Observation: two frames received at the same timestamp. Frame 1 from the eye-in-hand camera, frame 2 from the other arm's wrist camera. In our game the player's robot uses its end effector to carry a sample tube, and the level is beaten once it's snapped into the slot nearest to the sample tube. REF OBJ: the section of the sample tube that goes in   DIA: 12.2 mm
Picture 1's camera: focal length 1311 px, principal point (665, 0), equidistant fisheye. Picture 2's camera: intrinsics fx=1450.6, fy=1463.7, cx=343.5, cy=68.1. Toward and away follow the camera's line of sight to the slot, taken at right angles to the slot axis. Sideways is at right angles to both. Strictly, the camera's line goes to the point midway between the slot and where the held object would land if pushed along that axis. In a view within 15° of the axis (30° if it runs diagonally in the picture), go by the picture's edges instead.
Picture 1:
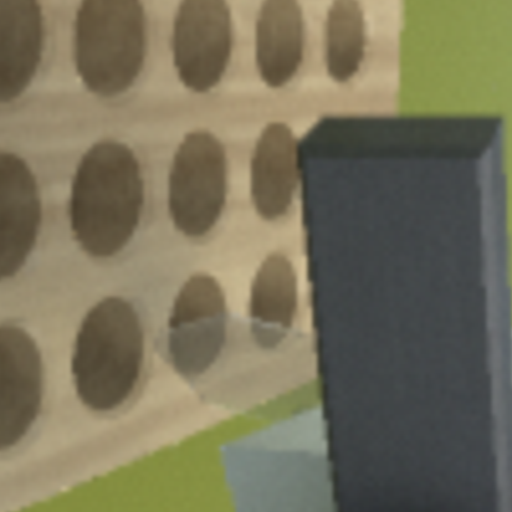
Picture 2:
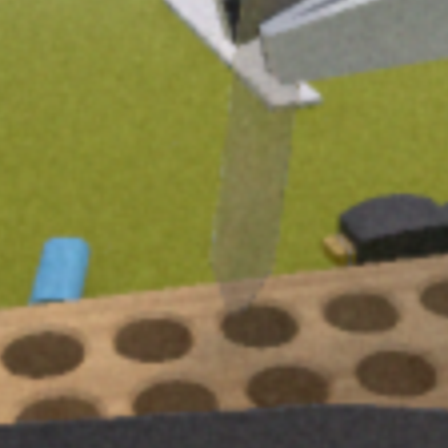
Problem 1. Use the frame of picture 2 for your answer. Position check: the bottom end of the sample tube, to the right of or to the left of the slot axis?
left
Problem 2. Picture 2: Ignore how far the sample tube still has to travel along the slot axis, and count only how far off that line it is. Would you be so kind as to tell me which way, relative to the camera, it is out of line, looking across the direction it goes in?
Toward the camera
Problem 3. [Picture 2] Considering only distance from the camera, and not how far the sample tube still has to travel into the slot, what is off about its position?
It is too close to the camera
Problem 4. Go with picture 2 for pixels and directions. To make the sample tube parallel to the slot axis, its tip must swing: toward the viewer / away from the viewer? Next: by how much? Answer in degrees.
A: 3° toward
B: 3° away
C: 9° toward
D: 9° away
B
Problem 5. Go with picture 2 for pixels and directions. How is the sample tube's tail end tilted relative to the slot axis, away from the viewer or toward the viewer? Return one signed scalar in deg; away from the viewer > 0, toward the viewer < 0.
+3
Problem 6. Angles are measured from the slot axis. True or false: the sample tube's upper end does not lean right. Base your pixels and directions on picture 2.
false
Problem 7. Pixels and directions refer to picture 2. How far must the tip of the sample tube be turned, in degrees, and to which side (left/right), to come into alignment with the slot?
5 degrees, right
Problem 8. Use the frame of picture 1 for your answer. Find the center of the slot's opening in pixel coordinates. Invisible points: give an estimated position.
(115, 355)
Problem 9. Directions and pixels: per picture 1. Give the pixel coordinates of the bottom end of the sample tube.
(160, 341)
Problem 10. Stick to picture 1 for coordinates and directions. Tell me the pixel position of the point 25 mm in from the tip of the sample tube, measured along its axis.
(310, 383)
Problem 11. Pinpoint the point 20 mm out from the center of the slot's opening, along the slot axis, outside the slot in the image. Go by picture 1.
(240, 383)
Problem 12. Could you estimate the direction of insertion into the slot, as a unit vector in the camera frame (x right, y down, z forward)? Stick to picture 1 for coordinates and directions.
[-0.96, -0.04, 0.26]
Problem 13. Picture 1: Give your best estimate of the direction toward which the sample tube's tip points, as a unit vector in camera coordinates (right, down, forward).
[-0.93, -0.07, 0.36]
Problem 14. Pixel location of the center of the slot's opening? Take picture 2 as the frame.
(259, 321)
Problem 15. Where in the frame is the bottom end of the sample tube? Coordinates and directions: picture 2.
(234, 313)
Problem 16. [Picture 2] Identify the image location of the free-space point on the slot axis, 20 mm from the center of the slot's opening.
(263, 230)
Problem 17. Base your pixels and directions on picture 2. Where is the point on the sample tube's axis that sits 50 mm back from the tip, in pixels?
(267, 67)
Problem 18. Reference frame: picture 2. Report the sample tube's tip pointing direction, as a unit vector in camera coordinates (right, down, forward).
[-0.14, 0.93, 0.34]
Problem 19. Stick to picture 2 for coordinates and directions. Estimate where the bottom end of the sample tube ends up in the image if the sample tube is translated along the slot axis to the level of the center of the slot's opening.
(234, 329)
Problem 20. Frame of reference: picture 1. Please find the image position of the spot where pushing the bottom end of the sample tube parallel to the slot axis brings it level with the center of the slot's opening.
(139, 337)
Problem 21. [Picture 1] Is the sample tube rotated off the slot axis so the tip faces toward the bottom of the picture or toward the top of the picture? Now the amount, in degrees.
up, 3°
